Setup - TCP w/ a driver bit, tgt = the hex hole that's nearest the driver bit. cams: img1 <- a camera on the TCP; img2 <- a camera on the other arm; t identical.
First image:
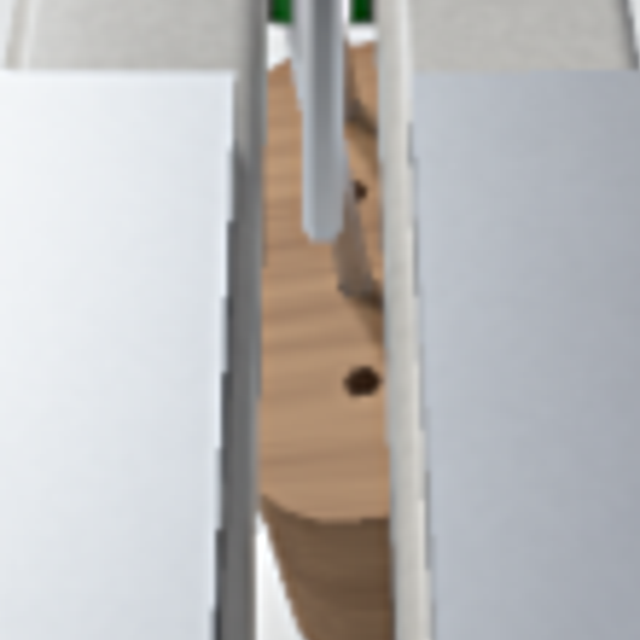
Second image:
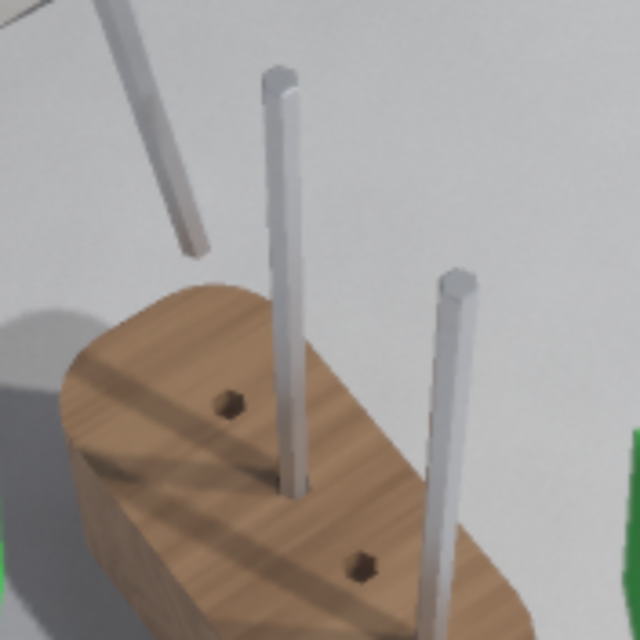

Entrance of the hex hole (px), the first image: (362,381)
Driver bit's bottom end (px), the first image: (322,229)
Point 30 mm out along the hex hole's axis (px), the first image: (316,171)
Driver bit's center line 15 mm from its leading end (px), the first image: (322,102)
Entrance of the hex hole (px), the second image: (229,404)
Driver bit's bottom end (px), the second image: (197,245)
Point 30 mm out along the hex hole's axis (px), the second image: (217,256)
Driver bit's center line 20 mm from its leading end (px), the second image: (163,146)
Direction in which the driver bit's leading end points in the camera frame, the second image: [0.11, 0.37, 0.92]
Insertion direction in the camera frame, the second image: [0.01, 0.45, 0.89]
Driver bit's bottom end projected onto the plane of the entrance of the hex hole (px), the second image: (209,379)
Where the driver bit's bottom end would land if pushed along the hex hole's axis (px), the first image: (364,414)
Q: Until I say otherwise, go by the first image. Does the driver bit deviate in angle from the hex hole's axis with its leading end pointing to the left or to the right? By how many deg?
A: 8 deg left
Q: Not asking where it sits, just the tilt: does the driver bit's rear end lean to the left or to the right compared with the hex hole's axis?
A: Right
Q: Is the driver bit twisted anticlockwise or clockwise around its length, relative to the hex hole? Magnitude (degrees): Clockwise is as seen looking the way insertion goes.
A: Hard to tell from this view: somewhere between 17 deg clockwise and 13 deg anticlockwise. I'd look again from closer, or from another side.
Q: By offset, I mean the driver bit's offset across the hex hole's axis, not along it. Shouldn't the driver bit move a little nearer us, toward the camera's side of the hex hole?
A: No
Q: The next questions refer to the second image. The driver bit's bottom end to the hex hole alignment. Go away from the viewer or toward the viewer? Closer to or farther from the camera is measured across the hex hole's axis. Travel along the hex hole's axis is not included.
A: Toward
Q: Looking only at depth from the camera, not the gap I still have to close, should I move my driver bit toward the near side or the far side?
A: Toward the near side.
